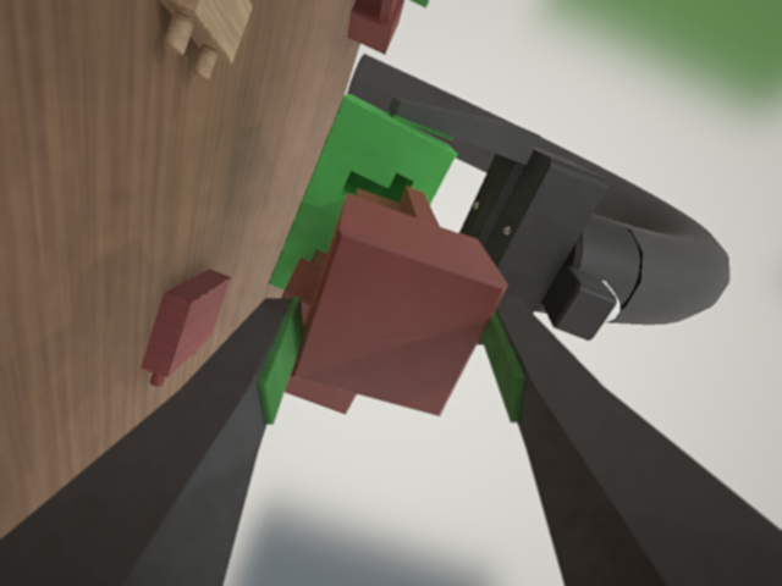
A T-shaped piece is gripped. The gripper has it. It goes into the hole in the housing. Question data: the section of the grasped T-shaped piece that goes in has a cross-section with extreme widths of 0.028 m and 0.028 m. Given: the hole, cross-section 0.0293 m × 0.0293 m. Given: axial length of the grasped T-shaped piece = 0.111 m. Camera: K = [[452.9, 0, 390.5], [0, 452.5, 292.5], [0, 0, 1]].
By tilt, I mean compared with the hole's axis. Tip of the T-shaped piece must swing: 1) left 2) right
2

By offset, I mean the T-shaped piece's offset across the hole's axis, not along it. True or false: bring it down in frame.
False

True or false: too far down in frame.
True

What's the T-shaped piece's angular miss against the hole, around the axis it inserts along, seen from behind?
6 degrees counterclockwise

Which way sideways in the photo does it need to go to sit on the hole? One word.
left
